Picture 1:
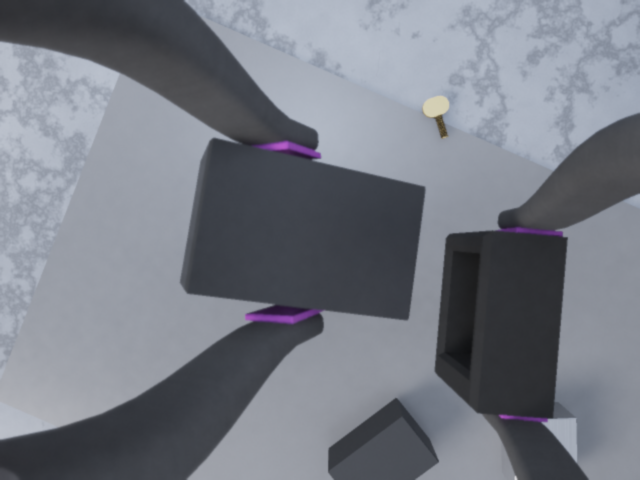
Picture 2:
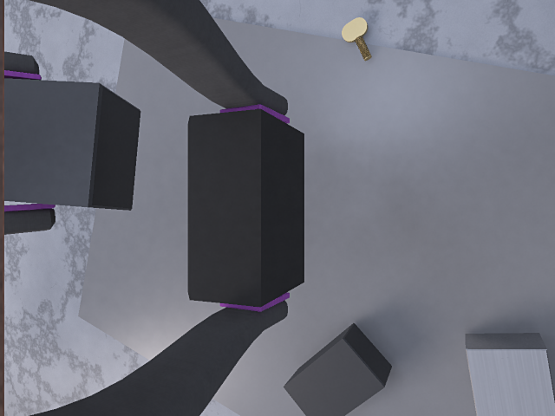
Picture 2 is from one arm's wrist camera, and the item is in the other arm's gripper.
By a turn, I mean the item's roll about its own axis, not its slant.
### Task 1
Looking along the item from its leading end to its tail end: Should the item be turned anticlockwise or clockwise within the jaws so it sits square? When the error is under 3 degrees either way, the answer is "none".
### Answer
none
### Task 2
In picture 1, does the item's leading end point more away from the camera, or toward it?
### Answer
Away
